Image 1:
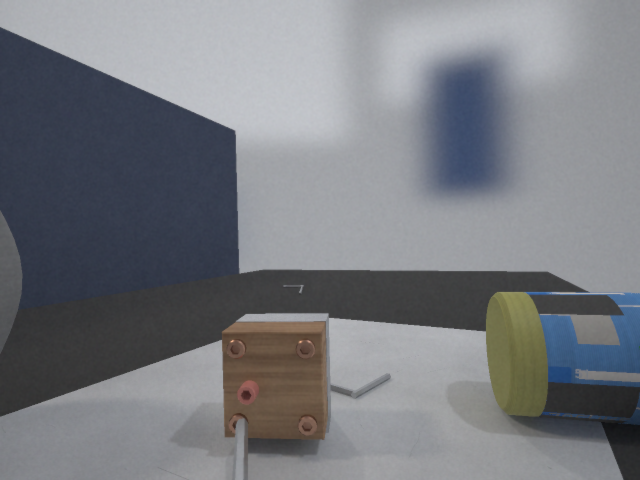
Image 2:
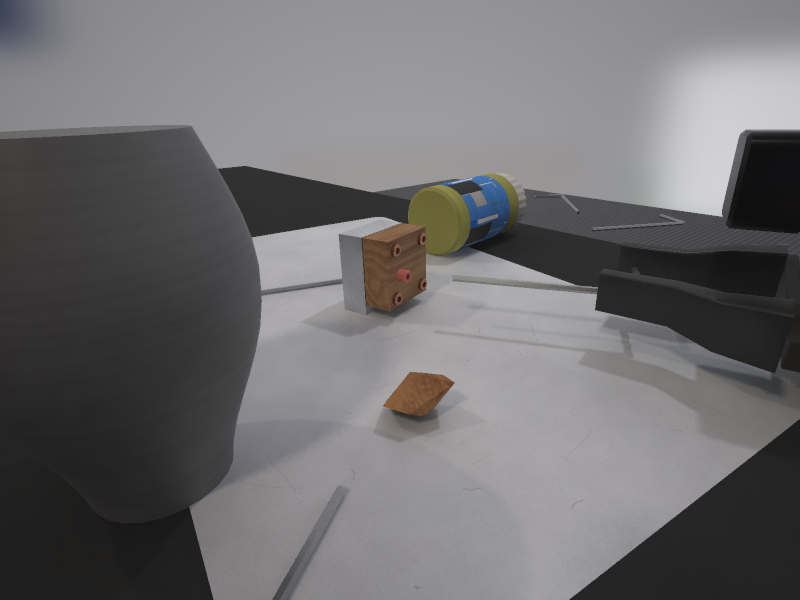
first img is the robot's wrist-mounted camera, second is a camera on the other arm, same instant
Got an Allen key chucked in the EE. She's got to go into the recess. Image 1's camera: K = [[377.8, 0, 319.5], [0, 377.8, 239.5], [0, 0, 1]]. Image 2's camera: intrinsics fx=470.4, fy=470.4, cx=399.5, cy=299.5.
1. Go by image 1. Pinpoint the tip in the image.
(242, 423)
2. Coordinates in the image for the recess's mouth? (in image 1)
(246, 395)
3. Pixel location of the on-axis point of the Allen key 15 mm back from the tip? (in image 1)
(240, 454)
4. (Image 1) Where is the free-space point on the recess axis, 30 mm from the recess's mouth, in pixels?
(211, 444)
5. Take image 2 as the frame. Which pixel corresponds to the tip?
(452, 277)
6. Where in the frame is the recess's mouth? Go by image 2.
(408, 276)
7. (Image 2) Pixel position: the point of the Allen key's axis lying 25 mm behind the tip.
(504, 282)
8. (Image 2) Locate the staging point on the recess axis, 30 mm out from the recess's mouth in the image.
(460, 287)
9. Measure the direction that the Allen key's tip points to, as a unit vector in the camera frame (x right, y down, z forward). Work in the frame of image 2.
[-0.95, -0.10, 0.31]
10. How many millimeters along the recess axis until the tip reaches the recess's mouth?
23 mm
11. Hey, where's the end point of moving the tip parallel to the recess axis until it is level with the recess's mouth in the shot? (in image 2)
(414, 270)
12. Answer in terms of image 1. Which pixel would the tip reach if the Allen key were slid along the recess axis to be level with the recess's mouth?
(262, 390)
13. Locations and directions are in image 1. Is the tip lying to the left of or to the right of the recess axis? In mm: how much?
6 mm right
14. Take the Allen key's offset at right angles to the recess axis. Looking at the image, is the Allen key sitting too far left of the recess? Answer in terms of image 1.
No
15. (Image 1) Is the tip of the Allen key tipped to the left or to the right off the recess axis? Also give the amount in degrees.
16° left
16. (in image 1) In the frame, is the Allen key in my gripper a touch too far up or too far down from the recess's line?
up
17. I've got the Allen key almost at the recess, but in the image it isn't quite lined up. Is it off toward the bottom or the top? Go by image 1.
top
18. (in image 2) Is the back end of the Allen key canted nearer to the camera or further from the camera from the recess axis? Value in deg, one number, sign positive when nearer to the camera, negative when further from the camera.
-15
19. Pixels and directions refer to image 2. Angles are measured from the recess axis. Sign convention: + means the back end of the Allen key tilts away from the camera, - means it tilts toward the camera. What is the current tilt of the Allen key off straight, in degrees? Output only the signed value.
+15
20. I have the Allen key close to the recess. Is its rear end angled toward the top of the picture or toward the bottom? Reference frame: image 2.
Top
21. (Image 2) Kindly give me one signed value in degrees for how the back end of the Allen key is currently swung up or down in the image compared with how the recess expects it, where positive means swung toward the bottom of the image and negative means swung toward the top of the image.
-6°
